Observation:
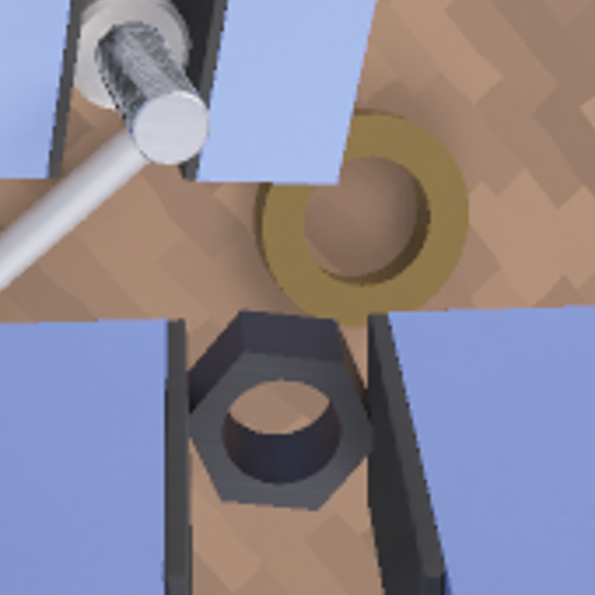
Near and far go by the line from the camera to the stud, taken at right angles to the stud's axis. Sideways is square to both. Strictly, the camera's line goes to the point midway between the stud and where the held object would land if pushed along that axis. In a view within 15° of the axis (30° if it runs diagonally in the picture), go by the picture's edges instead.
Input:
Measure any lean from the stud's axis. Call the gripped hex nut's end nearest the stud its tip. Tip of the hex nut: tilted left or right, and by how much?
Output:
Right by 11°
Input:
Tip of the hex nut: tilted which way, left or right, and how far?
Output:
11° to the right
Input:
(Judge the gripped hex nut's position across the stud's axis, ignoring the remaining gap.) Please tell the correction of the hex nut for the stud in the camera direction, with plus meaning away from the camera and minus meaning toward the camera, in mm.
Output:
-3.5 mm
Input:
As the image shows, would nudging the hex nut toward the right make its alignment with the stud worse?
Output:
No
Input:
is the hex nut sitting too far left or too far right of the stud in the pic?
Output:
too far left
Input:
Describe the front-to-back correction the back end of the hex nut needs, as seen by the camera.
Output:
Leaning away from the camera
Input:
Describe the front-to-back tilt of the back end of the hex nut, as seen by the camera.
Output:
Leaning toward the camera
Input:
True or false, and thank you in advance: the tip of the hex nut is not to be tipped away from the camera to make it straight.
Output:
True
